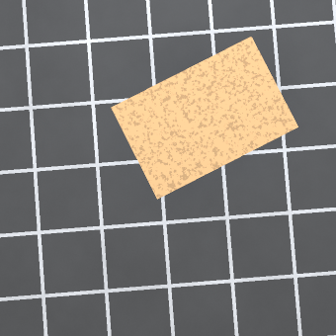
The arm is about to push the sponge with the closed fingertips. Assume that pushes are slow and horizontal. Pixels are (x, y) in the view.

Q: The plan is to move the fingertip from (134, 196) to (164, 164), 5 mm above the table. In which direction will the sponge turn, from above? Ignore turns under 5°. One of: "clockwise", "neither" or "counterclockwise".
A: neither
